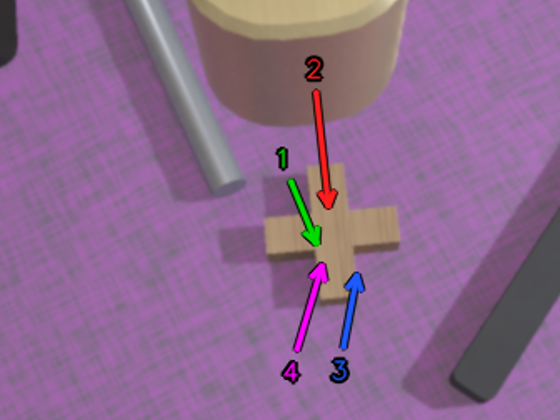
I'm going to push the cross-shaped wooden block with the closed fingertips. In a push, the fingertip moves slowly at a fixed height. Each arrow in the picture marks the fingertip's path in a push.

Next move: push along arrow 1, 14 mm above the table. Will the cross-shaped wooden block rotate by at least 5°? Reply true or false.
true
